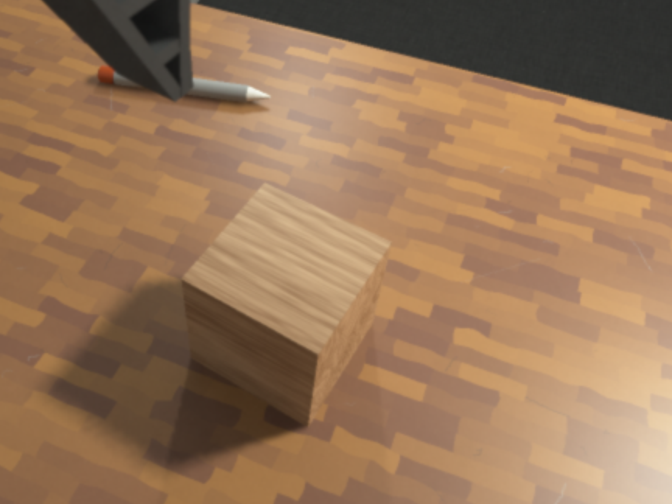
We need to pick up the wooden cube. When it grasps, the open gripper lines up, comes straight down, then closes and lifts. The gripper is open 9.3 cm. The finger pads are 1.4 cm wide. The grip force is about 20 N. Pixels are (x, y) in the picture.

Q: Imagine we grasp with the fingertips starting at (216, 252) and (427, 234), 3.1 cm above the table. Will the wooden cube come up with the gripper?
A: No.
